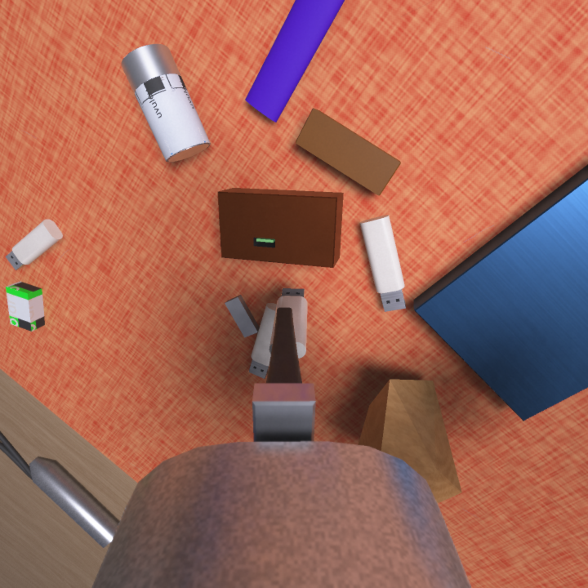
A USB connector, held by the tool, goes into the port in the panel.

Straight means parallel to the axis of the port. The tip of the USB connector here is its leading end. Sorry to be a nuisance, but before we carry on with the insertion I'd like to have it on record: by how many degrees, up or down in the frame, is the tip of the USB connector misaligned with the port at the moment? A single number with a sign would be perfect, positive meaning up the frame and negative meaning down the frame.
+7°

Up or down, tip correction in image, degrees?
Down 7°

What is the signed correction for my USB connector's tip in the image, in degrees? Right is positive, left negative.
13°

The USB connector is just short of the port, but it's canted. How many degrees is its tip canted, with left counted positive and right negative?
+13°

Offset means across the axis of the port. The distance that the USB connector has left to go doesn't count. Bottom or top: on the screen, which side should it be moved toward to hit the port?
top

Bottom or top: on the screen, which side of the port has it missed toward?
bottom

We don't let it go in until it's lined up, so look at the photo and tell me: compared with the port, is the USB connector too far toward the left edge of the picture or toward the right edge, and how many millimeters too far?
Toward the right edge, 17 mm

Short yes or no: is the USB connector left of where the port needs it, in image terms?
No

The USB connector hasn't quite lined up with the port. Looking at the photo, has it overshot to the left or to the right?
It has overshot to the right.
